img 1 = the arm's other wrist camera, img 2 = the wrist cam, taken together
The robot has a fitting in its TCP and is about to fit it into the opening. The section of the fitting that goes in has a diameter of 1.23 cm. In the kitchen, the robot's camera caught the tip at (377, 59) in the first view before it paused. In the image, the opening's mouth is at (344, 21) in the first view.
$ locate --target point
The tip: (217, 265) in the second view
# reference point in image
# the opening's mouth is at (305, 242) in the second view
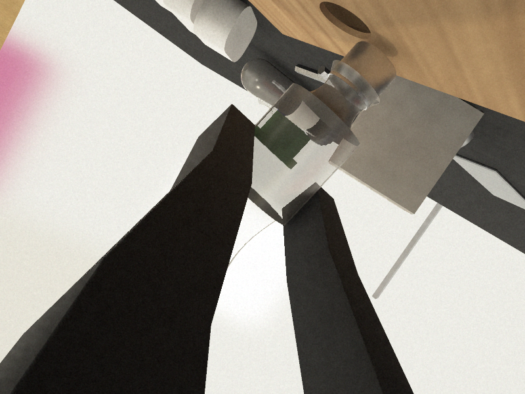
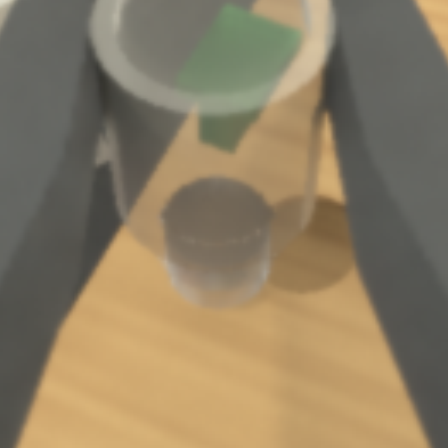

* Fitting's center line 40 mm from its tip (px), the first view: (261, 184)
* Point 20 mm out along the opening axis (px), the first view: (298, 95)
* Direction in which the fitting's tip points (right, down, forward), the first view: [0.68, -0.73, -0.09]
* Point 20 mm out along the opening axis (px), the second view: (281, 153)
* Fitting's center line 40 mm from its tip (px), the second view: (213, 43)
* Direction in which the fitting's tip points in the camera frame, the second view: [0.02, 0.63, 0.78]
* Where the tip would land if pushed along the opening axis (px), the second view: (222, 278)
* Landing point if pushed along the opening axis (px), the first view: (385, 46)
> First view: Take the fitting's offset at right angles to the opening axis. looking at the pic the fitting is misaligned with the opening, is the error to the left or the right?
to the right
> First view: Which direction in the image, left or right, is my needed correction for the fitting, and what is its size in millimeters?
Left, 11 mm
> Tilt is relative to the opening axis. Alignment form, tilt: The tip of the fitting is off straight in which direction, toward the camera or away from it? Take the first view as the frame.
The tip is off straight by 2° away from the camera.
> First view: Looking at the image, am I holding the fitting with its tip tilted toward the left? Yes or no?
No
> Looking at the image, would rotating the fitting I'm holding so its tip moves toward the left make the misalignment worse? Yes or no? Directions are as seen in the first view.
No
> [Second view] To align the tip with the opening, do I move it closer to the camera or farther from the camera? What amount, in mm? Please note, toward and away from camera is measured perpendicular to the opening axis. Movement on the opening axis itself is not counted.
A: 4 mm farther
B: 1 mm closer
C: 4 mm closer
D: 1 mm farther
D
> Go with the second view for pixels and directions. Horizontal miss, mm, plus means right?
-11 mm
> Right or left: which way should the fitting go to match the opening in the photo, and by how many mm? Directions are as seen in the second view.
Right, 11 mm
